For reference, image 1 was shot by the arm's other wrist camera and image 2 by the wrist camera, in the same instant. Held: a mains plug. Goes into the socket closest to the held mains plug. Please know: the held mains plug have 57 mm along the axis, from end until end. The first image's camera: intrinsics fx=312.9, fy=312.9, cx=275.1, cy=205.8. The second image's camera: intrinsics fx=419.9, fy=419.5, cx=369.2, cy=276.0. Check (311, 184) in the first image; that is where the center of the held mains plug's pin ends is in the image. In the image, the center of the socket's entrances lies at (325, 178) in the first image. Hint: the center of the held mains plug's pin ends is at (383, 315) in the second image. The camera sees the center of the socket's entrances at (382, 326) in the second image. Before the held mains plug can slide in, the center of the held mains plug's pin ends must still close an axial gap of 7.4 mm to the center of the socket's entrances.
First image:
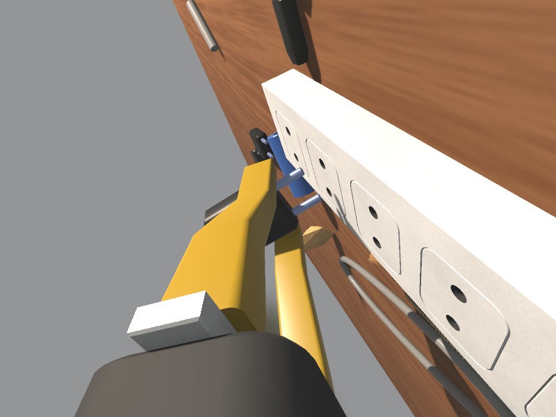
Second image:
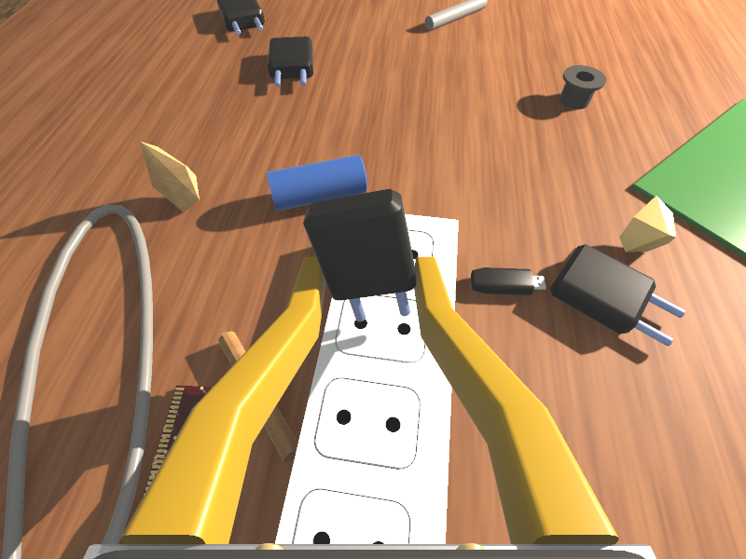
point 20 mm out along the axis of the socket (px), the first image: (290, 196)
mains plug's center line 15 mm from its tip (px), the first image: (286, 199)
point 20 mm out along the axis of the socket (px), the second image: (383, 302)
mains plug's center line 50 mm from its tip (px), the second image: (354, 219)
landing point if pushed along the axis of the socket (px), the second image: (382, 324)
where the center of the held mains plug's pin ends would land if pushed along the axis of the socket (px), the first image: (324, 177)
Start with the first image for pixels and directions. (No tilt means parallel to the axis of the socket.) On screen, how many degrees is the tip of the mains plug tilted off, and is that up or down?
3°, up
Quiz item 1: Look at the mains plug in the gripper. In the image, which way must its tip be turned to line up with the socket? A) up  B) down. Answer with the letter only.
B
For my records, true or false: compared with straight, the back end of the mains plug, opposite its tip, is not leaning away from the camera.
False
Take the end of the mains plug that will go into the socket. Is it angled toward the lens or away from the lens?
Toward the lens
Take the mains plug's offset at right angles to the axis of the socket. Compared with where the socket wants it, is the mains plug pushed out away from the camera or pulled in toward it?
Pushed out
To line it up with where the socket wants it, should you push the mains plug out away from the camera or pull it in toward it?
Pull in
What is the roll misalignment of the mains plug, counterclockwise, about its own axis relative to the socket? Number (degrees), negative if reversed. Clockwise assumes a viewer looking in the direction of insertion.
8
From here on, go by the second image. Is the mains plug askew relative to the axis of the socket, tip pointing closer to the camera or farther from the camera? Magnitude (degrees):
closer, 13 deg
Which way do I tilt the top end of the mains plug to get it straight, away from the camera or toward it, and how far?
Toward the camera, 13 degrees
